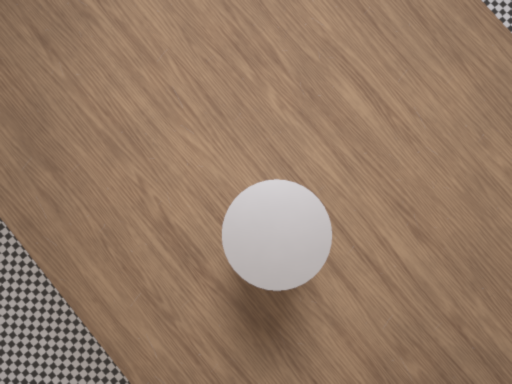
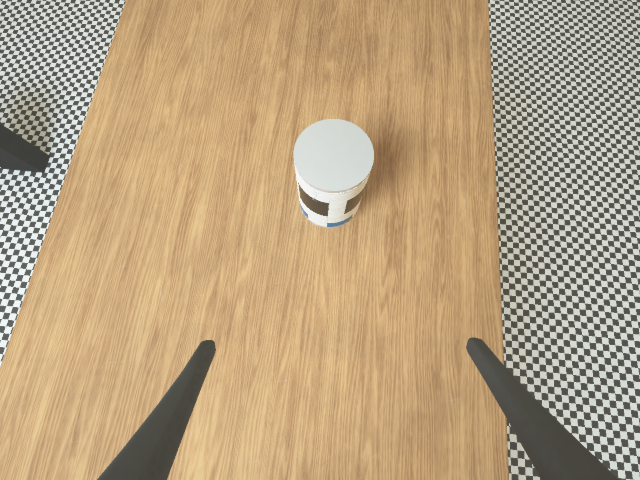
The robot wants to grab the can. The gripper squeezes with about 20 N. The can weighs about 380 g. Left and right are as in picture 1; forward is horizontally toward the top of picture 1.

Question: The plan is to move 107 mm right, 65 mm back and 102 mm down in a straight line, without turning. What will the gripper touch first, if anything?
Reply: Nothing
